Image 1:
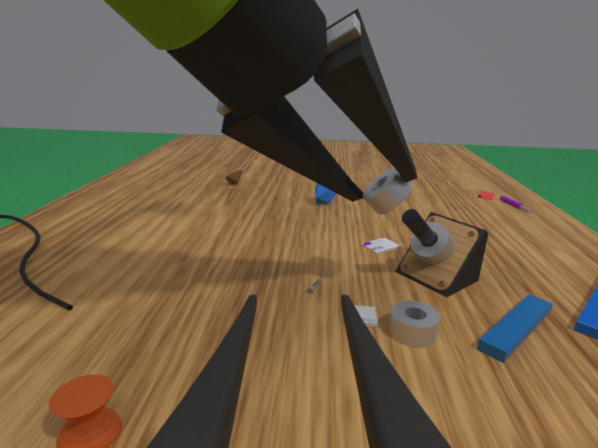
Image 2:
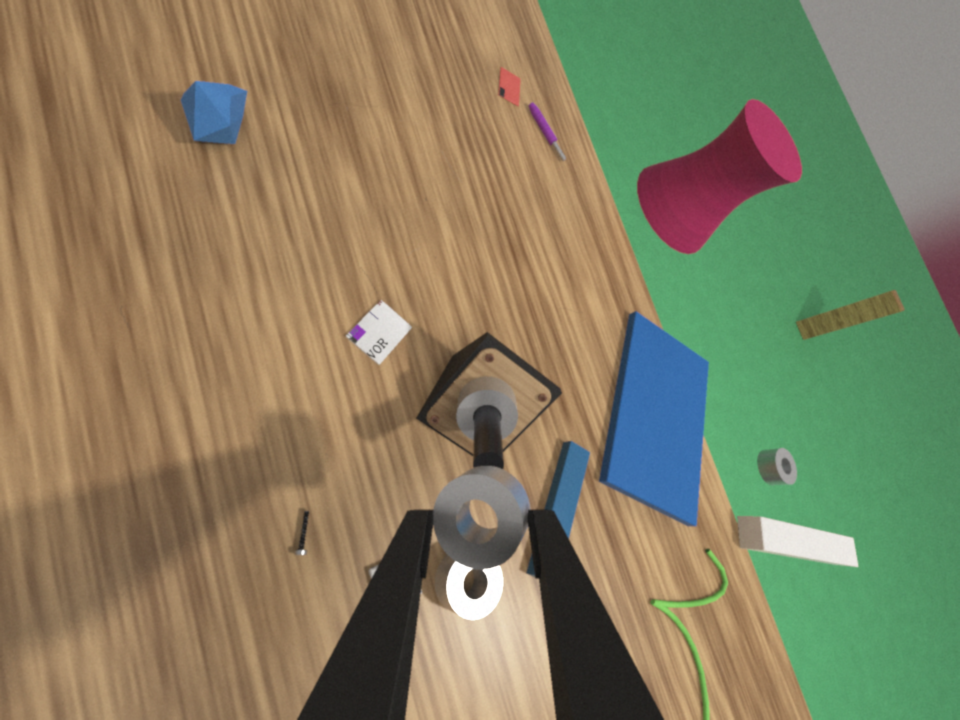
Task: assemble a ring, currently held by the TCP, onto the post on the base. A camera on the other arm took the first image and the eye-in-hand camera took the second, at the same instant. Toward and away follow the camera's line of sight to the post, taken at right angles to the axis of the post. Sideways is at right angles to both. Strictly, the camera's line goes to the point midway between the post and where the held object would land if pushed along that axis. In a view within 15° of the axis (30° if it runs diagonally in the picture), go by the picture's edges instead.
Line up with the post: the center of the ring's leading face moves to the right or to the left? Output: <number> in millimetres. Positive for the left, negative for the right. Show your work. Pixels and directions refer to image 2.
Leading end at [488, 508], post at [488, 464]
Gap along the axis ≈ 27.4 mm
Pushed straight on, it lands at [487, 463]
Its miss has a component of 1.2 px to the left
Scale that way ≈ 2.29 px/mm
Offset = 1.2 / 2.29 = 0.5 mm
Answer: -0.5

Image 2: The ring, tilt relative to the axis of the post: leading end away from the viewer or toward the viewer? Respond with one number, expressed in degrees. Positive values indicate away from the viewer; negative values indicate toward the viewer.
27

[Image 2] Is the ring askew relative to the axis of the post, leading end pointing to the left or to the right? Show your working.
Leading end at [488, 508]
10 mm back along its center line: [481, 516]
If it were straight, that would be at [488, 528]
The difference has a component of 7.2 px to the left
At about 2.8 px/mm, that's 7.2 / 2.8 = 2.6 mm
Its rear end leans asin(2.6 / 10) = 15° that way, so its leading end points to the right
Answer: Right

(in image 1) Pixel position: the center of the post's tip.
[409, 216]

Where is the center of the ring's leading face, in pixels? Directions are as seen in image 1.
[394, 199]

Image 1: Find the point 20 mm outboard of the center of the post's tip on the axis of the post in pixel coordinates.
[399, 204]

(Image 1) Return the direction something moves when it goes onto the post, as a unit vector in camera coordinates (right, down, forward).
[0.58, 0.45, 0.68]

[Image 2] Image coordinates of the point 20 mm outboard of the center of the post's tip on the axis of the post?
[489, 496]

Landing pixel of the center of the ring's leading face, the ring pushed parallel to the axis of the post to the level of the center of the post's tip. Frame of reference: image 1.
[409, 216]
